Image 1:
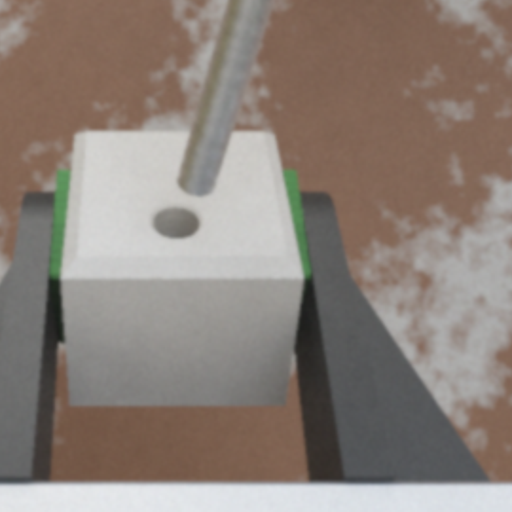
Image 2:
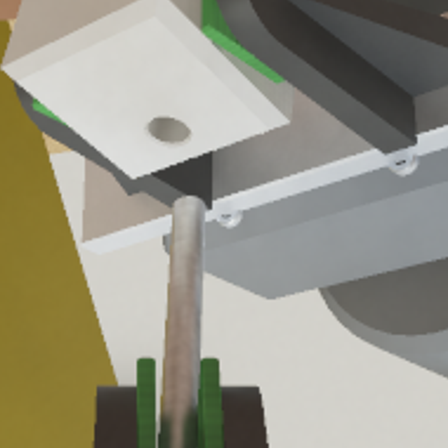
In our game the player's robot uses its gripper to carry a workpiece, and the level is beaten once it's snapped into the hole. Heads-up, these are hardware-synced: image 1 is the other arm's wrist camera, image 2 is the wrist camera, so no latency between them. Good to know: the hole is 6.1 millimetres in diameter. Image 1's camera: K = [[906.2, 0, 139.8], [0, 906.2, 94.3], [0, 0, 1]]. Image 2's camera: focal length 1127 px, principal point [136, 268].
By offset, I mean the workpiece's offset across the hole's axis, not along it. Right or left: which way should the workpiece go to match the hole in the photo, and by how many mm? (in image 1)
Left, 2.1 mm
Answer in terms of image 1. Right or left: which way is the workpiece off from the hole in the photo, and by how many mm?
Right, 2.1 mm
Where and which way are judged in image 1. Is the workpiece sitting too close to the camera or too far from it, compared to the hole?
Too close
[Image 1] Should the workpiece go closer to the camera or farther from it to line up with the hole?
Farther
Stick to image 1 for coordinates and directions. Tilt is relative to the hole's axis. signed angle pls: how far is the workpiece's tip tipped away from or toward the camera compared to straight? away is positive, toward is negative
-5°
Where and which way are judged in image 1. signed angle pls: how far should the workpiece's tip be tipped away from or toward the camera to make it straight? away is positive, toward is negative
+5°
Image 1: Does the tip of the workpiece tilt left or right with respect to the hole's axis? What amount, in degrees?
12 degrees left
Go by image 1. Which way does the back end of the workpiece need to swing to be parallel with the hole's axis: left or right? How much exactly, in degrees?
12 degrees left
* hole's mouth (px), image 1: [176, 220]
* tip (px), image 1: [194, 187]
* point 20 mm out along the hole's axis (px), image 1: [180, 89]
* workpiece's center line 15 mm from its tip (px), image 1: [227, 76]
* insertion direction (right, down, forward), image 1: [0.00, 0.83, 0.56]
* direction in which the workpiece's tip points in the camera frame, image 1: [-0.21, 0.85, 0.48]
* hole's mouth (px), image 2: [168, 132]
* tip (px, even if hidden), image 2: [189, 205]
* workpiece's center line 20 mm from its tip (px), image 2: [184, 314]
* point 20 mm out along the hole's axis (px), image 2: [143, 249]
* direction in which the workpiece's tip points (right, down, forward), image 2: [0.07, -0.74, 0.67]
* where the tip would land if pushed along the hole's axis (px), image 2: [200, 149]
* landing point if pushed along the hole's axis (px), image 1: [191, 249]
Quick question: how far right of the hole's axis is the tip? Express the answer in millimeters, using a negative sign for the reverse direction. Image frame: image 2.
5.0
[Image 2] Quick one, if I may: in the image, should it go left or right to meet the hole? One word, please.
left
